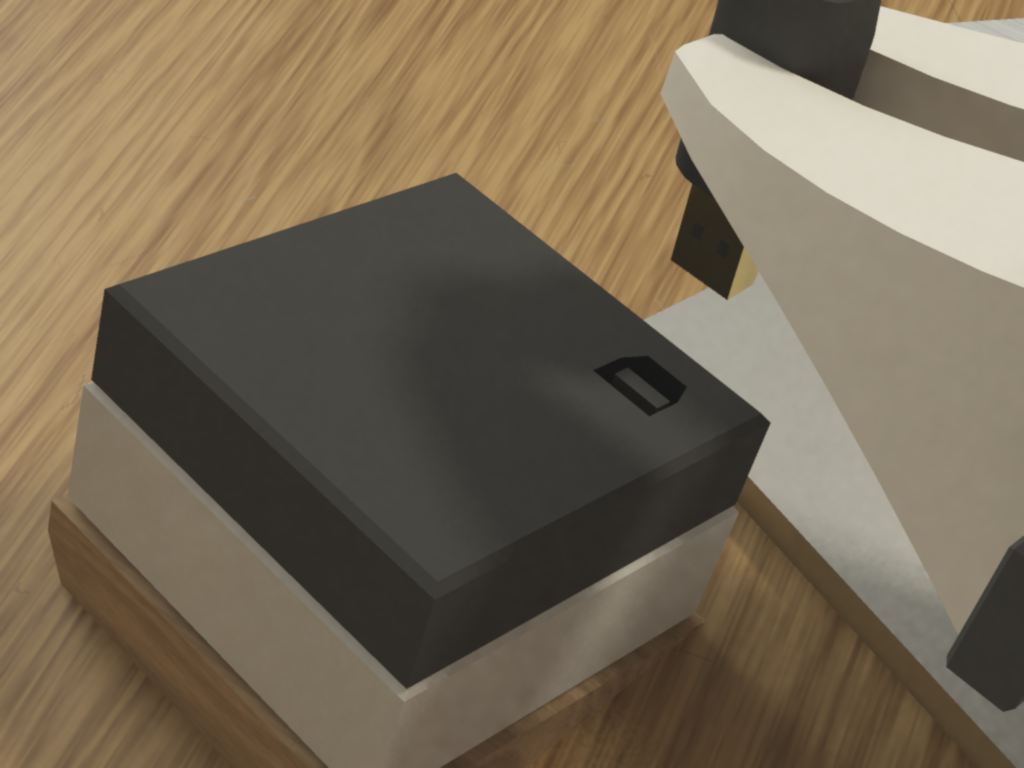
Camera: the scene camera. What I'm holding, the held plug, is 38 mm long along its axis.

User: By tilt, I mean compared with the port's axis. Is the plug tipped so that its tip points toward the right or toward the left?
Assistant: Its tip points toward the right.

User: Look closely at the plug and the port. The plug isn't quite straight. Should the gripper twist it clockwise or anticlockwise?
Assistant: clockwise

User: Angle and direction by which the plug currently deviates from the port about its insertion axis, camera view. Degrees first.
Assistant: 2° counterclockwise

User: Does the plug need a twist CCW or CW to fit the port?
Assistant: It needs a 2° twist CW.

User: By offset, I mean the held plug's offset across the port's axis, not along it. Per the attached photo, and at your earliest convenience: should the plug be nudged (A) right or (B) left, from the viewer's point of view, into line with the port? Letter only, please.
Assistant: B

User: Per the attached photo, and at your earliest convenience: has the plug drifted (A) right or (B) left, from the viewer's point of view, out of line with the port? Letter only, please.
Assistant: A

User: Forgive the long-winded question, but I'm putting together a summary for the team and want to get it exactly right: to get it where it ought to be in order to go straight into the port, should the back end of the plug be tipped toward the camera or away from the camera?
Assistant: Away

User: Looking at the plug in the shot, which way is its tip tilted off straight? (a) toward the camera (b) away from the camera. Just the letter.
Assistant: b

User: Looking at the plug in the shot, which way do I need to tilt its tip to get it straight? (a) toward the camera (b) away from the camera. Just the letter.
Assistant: a

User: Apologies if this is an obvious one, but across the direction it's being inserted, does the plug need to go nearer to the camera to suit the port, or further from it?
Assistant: nearer
